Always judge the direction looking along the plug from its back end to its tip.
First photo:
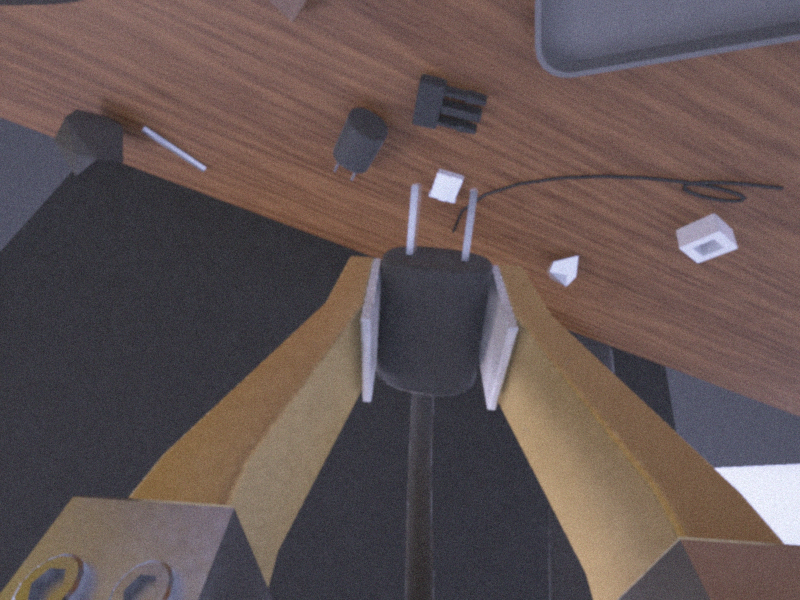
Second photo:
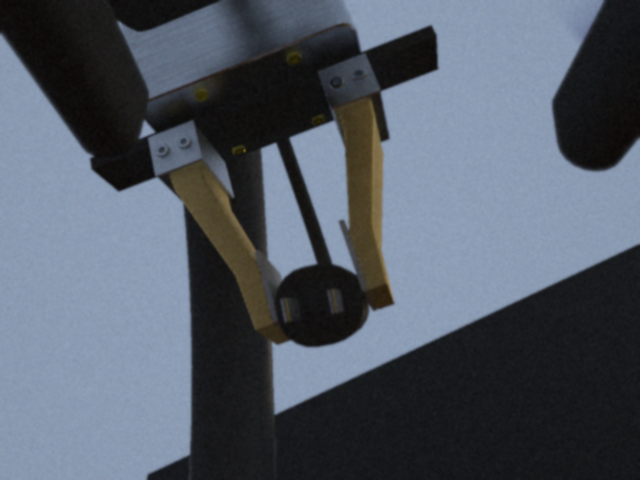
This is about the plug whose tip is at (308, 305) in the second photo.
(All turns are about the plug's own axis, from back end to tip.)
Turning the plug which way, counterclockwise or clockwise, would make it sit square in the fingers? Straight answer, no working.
Clockwise

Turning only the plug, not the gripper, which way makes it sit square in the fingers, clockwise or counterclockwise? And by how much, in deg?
Clockwise, 8°

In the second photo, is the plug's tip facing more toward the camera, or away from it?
Toward
